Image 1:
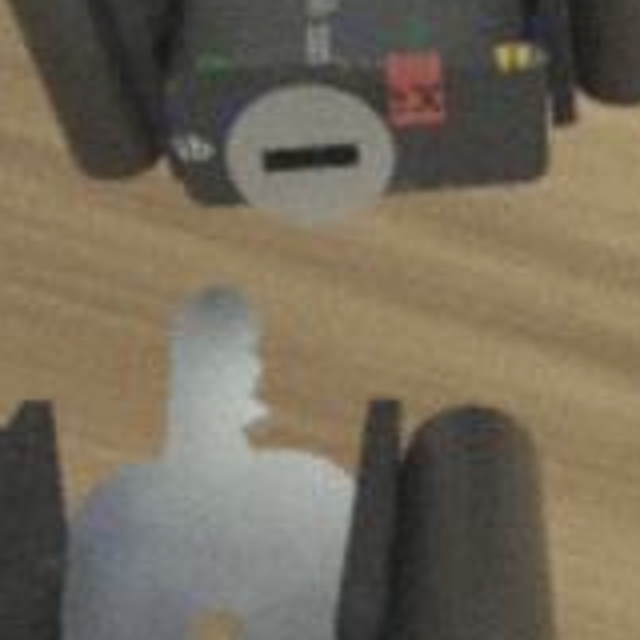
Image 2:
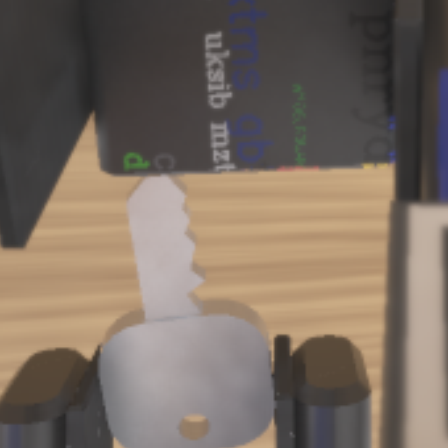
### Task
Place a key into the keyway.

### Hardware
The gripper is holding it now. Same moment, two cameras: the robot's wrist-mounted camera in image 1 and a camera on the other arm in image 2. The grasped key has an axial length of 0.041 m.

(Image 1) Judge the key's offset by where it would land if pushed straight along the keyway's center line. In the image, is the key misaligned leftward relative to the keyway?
Yes
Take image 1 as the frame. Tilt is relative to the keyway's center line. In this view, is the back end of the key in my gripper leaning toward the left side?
No
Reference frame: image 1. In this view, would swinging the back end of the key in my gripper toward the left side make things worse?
No
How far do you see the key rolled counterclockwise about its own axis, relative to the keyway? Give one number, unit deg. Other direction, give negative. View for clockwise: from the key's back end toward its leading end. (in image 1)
-3
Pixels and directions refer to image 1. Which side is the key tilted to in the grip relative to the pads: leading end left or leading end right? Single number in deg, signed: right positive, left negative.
-5
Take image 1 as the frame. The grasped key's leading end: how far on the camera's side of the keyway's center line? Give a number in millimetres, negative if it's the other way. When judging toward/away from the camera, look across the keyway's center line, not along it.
-8.4
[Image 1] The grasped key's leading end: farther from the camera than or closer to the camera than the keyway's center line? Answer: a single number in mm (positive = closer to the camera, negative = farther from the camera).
-8.4
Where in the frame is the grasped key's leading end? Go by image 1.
[222, 295]
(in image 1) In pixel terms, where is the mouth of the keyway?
[310, 157]
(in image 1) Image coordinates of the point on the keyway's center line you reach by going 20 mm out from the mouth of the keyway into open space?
[303, 318]
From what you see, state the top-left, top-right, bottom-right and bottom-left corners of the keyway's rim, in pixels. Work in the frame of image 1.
[259, 150], [357, 142], [360, 165], [264, 173]
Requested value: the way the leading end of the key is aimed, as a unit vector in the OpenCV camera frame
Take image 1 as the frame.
[-0.06, -0.74, 0.67]
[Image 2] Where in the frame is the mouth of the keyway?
[215, 136]
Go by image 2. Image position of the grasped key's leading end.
[157, 171]
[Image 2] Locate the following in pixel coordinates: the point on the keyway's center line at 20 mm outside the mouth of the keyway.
[226, 290]
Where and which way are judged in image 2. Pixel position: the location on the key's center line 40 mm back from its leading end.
[198, 440]
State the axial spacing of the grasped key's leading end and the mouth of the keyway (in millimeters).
8.4 mm
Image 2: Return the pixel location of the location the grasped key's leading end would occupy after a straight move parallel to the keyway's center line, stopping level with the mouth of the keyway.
[151, 108]
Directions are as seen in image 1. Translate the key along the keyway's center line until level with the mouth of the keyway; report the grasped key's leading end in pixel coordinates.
[228, 232]
